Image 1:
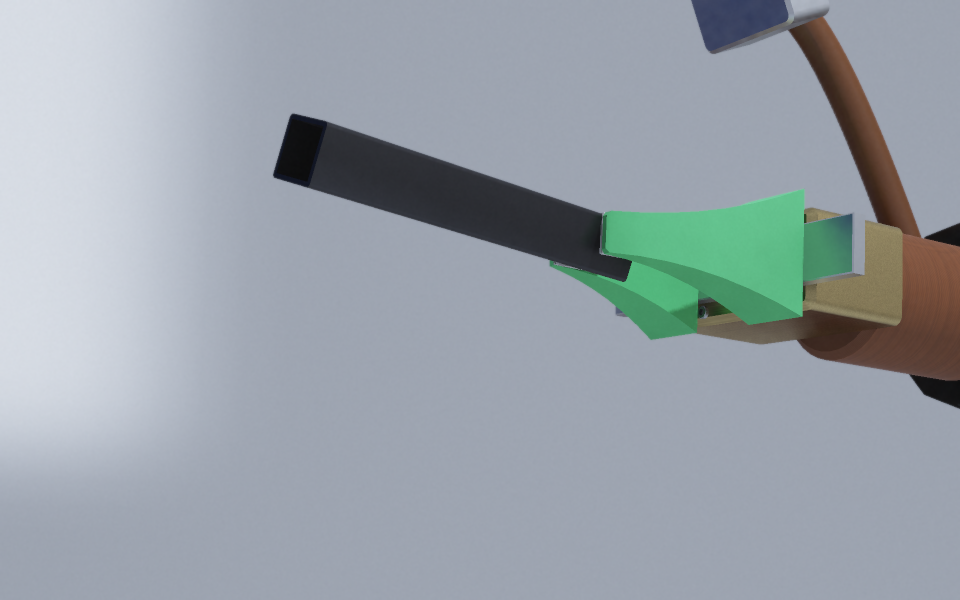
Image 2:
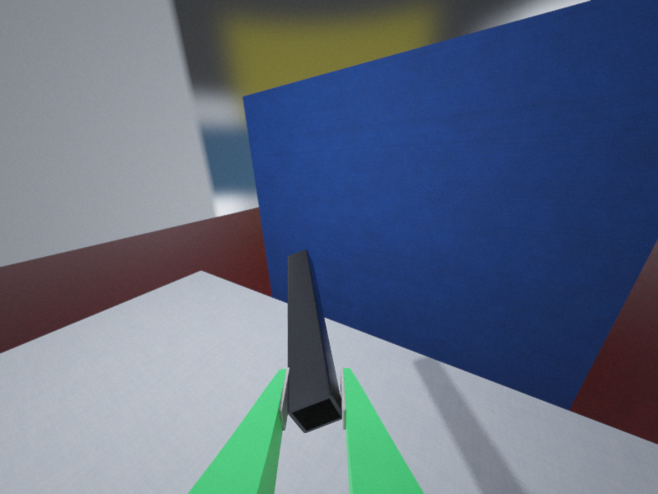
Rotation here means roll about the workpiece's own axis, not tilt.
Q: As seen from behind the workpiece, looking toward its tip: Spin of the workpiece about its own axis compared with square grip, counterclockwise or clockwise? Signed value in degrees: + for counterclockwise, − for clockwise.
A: 17.6

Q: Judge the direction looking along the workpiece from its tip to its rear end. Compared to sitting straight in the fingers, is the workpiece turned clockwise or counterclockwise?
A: clockwise

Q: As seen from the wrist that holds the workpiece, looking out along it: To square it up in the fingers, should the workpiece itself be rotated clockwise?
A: yes

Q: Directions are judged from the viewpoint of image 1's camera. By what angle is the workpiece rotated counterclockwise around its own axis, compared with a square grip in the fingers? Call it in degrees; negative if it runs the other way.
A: -17.6
